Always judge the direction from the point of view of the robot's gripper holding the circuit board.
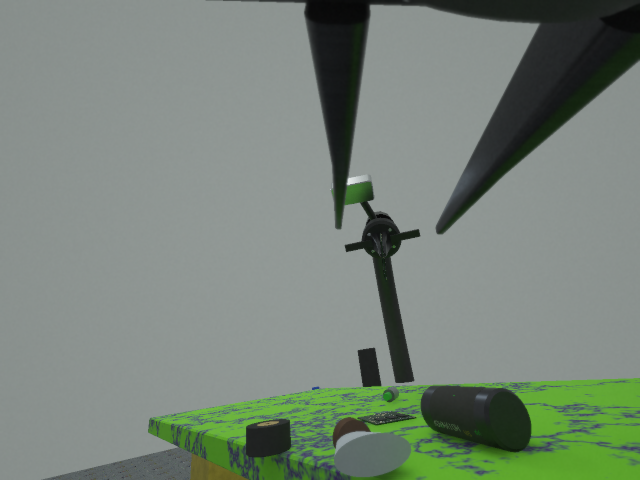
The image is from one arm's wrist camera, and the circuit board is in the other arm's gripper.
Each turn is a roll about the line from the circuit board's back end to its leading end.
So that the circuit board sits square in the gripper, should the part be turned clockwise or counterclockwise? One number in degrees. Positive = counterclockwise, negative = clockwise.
-6
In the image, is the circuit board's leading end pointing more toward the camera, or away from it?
Toward
